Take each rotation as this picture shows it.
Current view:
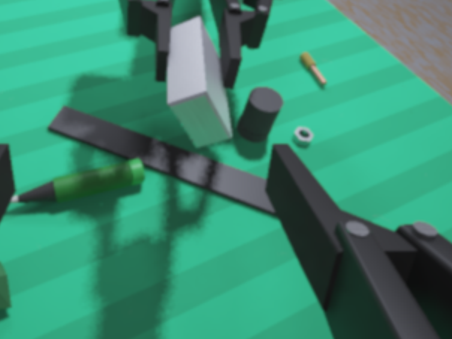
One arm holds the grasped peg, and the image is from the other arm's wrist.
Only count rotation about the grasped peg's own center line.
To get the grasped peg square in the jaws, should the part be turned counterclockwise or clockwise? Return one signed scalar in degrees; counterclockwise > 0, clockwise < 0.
-32
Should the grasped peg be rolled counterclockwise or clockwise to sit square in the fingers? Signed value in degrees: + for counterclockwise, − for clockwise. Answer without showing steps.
-32
